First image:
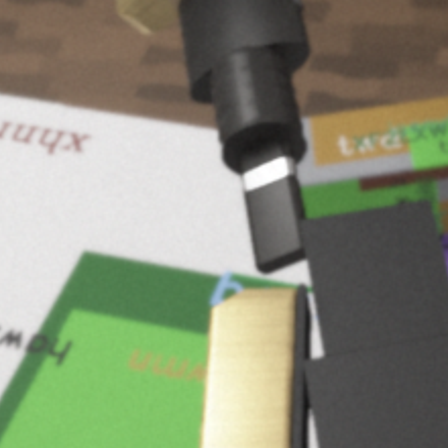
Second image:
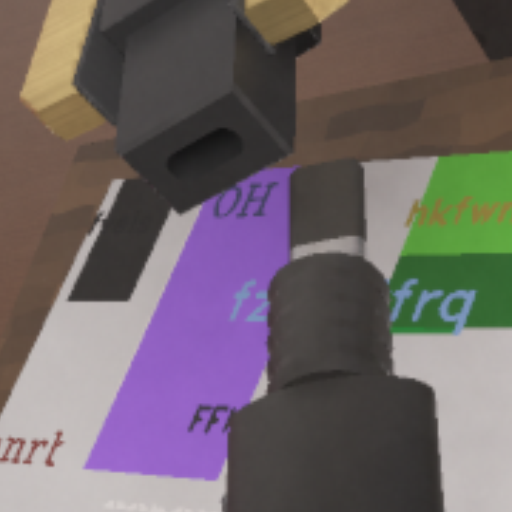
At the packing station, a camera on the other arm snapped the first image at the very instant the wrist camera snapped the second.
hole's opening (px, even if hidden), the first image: (366, 232)
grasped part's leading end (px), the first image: (284, 261)
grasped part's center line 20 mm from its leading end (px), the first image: (254, 99)
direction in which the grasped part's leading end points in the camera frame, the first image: [0.23, 0.84, -0.50]
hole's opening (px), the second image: (204, 155)
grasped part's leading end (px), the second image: (326, 173)
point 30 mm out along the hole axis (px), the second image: (185, 473)
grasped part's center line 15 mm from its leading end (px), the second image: (329, 316)
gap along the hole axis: 1.9 mm
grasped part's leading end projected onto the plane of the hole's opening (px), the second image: (326, 156)
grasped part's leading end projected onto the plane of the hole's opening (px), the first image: (287, 279)
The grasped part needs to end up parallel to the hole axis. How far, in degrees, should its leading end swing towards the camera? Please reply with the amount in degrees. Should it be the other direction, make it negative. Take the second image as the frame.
1
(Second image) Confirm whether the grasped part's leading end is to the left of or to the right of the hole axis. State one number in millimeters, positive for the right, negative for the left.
8.9
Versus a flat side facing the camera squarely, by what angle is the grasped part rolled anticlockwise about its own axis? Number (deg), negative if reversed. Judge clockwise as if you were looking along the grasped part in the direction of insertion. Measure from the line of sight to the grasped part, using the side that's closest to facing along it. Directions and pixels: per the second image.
14
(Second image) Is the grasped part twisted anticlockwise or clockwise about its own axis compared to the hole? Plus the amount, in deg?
20° clockwise
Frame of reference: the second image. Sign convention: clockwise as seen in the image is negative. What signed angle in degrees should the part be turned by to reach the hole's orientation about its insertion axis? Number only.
20
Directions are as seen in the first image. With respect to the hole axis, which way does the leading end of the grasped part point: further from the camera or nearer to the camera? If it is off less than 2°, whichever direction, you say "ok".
ok
